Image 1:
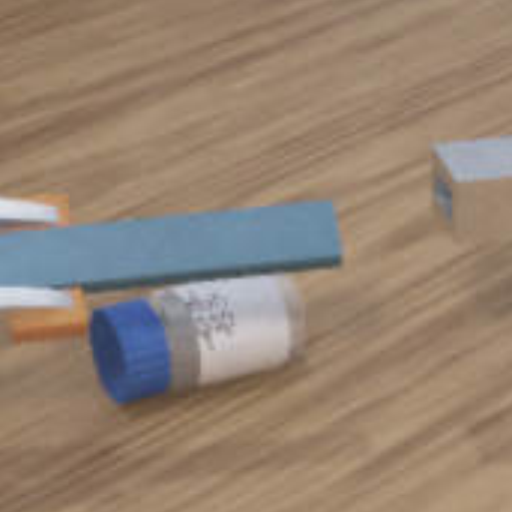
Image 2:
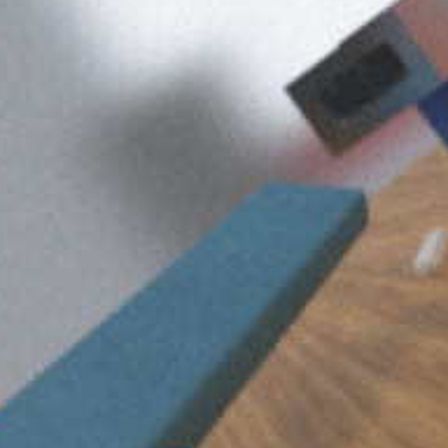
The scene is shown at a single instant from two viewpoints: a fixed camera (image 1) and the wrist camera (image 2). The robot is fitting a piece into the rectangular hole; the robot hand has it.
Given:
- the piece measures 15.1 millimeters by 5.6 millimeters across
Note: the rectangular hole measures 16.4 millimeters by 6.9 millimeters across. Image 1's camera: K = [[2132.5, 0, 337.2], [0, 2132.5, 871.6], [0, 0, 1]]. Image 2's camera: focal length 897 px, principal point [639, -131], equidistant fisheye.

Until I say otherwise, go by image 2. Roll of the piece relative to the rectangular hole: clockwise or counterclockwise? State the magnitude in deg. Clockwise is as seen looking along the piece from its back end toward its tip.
clockwise, 36°

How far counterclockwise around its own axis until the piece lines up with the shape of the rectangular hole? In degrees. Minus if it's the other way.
36

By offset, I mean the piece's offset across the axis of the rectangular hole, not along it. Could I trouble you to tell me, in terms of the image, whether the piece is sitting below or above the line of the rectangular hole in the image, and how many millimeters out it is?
Below, 11.6 mm

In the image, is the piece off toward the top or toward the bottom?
Bottom
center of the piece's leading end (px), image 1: [336, 233]
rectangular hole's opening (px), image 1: [443, 194]
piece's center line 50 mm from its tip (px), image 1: [120, 255]
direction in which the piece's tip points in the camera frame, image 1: [0.98, -0.14, 0.14]
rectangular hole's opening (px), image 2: [361, 85]
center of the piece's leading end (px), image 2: [316, 204]
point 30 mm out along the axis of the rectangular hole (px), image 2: [292, 138]
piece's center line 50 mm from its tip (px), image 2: [139, 387]
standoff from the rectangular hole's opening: 0.0235 m
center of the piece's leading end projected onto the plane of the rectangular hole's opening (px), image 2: [365, 154]
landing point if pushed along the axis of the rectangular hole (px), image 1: [436, 223]

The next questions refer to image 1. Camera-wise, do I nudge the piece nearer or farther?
nearer
